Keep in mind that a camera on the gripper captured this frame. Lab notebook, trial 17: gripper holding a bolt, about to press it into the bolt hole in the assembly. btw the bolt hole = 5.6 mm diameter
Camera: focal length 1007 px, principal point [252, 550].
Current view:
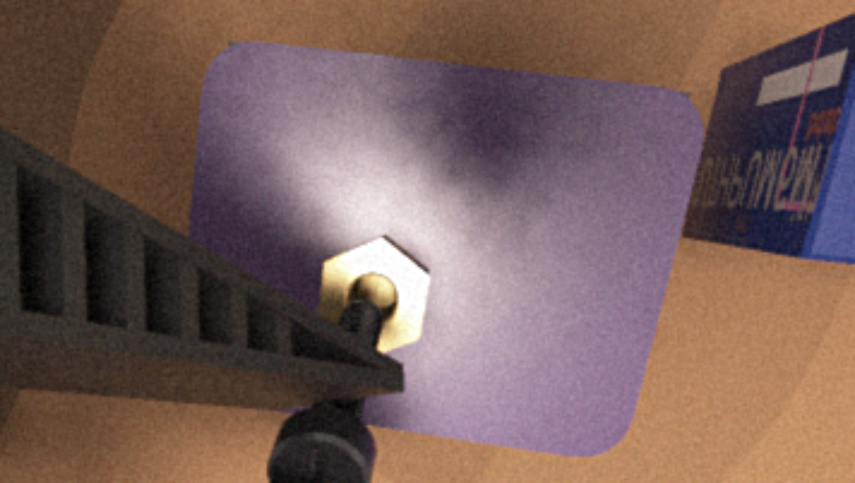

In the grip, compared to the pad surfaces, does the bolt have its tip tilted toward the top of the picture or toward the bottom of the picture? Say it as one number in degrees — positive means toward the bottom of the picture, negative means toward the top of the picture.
-37.8
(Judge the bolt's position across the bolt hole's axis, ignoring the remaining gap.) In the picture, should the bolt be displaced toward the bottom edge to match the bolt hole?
No
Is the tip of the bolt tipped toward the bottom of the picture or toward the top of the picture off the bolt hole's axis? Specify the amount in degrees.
Up, 20.3°
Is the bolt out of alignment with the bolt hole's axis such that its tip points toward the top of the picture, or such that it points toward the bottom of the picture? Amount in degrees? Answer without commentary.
Up, 20.3°
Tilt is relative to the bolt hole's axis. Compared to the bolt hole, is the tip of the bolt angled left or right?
Right.
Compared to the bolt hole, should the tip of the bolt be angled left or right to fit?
Left.
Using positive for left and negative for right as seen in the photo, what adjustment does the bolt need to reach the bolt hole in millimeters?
-0.9 mm
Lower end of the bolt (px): [362, 318]
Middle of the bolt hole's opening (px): [371, 300]
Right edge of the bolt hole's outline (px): [396, 301]
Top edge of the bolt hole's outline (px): [372, 275]
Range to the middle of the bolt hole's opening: 11.8 cm
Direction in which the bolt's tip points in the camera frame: [0.21, -0.63, 0.74]
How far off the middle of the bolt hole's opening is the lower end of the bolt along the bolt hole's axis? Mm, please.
Can't tell exactly when looking along the axis: about 0 to 5 mm. A look from the side would settle it.
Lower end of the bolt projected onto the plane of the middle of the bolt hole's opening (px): [363, 317]
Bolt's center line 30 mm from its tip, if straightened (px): [340, 360]
